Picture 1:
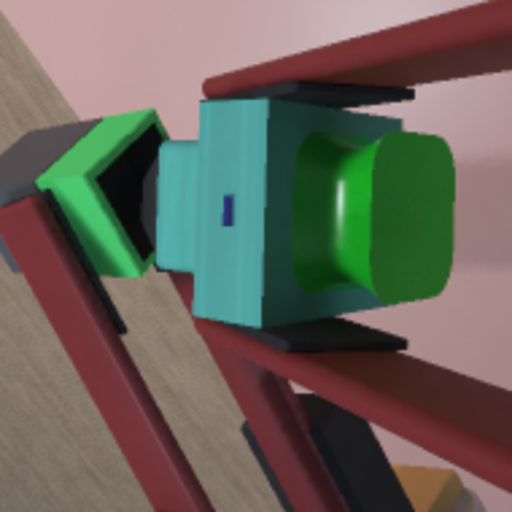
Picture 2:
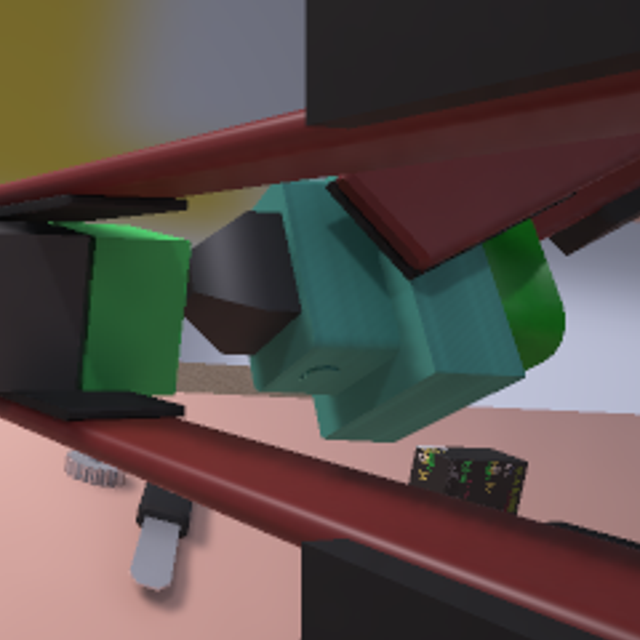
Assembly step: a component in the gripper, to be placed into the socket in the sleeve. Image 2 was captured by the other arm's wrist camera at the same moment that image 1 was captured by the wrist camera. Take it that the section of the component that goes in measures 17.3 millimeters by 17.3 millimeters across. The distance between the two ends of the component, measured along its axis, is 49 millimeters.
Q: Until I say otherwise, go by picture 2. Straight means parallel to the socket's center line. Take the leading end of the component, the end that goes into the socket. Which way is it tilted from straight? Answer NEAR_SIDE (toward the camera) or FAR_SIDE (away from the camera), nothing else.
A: FAR_SIDE
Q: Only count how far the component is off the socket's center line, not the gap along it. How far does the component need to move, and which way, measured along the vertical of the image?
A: 3.9 mm toward the bottom
